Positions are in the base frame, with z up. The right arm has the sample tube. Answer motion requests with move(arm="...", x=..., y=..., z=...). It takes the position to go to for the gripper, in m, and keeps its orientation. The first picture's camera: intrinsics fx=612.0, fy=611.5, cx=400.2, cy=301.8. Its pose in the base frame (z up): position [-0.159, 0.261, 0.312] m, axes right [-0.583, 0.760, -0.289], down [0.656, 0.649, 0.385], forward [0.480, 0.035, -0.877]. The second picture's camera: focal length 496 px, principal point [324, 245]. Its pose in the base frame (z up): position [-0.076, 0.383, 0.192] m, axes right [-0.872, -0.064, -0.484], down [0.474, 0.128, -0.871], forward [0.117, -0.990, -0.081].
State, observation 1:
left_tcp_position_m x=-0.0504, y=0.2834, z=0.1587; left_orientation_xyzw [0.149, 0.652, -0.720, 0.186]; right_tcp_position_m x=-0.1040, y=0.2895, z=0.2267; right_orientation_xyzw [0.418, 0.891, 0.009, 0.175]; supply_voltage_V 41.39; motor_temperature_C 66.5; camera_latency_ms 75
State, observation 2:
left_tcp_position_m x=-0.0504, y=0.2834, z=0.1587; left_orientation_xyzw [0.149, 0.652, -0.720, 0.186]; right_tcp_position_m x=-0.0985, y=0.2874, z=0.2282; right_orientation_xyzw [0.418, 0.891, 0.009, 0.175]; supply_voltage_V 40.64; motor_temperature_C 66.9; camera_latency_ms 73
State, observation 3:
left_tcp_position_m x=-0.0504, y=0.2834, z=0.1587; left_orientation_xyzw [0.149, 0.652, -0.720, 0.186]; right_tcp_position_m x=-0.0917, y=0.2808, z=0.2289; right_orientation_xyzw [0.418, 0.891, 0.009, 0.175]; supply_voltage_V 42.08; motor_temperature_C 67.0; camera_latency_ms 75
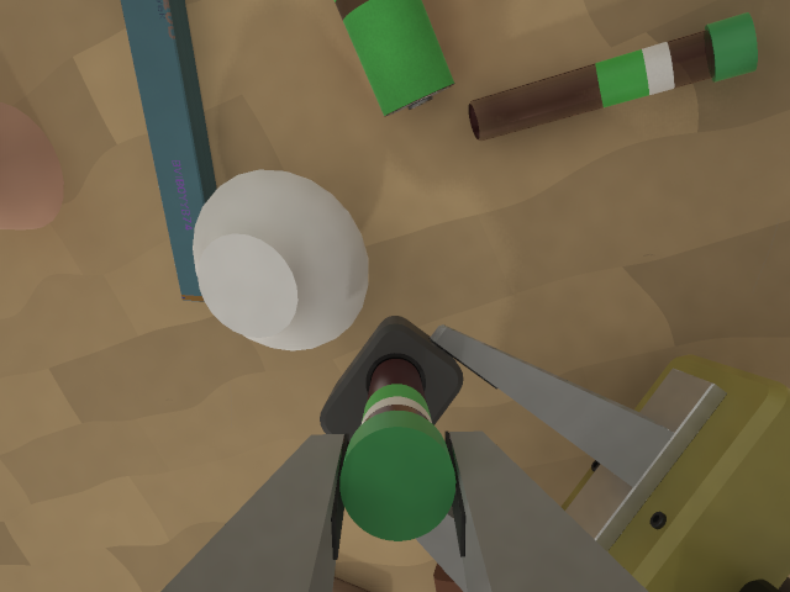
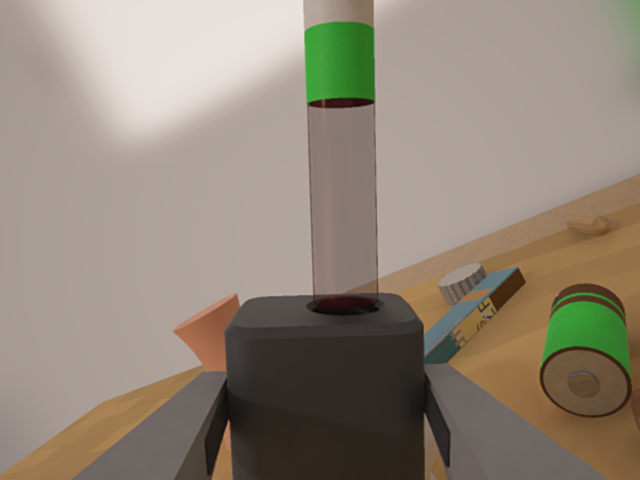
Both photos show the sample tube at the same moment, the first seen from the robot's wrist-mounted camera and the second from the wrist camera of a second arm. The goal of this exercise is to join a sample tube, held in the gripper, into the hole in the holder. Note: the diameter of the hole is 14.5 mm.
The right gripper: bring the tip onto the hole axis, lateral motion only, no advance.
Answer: move(arm="right", x=-0.0916, y=0.2808, z=0.2289)
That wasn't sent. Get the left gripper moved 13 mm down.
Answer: move(arm="left", x=-0.0504, y=0.2834, z=0.1457)
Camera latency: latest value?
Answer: 75 ms
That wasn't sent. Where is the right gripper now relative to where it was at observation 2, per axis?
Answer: x=0.0068, y=-0.0066, z=0.0007
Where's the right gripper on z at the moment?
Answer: 0.2289 m
